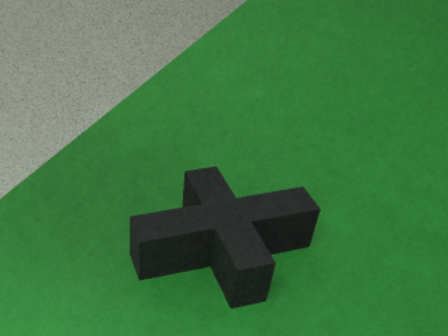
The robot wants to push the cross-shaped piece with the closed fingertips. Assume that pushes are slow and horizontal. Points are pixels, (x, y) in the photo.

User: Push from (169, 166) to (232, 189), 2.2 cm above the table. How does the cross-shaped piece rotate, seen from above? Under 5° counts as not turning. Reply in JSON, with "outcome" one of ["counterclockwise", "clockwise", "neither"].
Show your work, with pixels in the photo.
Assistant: In the photo, it goes mostly right.
The center of mass is at (223, 232). Projected to the push's height, it's at (224, 226).
The push's line passes above the center of mass.
Pushing right, above the center of mass, turns it clockwise.
Answer: {"outcome": "clockwise"}
